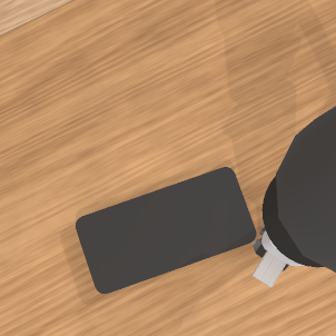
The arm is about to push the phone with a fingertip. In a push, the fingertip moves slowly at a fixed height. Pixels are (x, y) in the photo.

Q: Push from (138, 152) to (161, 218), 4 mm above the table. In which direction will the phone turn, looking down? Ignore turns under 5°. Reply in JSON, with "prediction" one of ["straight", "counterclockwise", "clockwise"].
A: {"prediction": "straight"}
